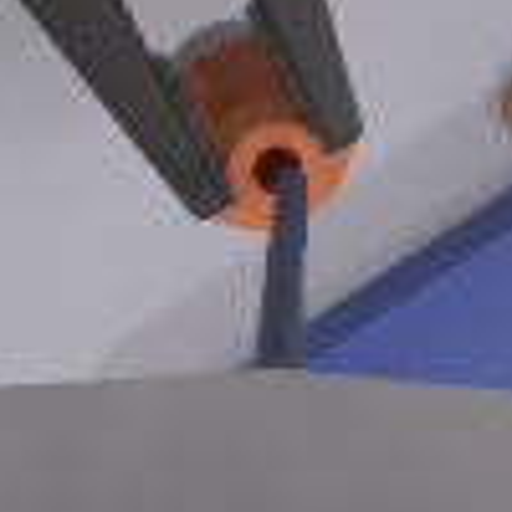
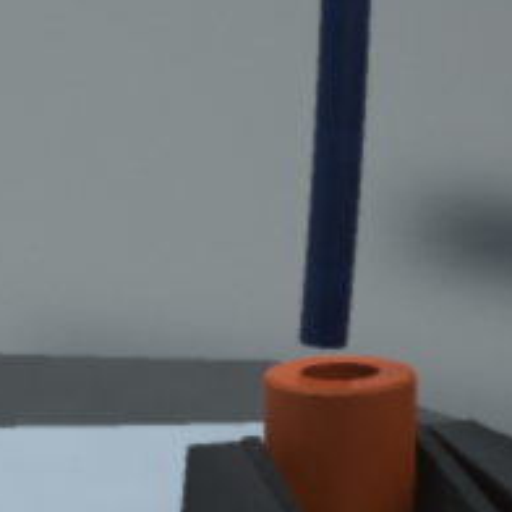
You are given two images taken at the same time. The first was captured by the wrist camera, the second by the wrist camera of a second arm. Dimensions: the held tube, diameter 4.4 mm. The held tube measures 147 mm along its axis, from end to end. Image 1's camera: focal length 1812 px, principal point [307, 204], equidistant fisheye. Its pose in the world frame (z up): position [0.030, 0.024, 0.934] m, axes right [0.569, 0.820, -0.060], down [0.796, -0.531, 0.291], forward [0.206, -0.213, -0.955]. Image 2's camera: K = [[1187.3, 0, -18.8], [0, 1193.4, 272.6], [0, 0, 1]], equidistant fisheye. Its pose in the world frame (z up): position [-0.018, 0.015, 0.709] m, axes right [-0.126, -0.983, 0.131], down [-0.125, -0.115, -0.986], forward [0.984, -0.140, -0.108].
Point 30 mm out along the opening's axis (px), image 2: [327, 22]
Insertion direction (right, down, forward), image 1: [-0.10, -0.18, 0.98]
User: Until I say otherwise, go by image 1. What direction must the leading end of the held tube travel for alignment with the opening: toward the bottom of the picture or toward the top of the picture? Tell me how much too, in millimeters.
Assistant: 1 mm up
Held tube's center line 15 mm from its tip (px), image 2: [336, 173]
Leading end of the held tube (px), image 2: [322, 343]
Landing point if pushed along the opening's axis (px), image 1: [290, 178]
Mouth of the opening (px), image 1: [277, 170]
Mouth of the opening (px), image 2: [339, 371]
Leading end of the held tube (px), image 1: [291, 180]
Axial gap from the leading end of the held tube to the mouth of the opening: 2 mm
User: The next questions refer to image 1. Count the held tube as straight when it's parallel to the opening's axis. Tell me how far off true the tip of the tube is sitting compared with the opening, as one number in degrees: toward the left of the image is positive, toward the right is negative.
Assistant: -6°
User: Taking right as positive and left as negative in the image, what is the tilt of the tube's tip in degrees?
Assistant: 6°
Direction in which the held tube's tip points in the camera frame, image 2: [-0.03, 0.98, 0.18]
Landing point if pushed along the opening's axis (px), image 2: [323, 368]
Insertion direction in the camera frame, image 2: [0.07, 0.99, 0.13]
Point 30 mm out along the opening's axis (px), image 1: [298, 210]
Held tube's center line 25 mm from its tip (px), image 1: [288, 216]
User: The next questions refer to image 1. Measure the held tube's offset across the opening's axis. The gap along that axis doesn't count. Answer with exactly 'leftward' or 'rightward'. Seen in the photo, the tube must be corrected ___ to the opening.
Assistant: leftward
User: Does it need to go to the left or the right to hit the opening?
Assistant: left
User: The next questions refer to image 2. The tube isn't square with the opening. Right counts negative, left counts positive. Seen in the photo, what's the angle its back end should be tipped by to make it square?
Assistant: 6°
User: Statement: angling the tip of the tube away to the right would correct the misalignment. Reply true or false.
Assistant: true
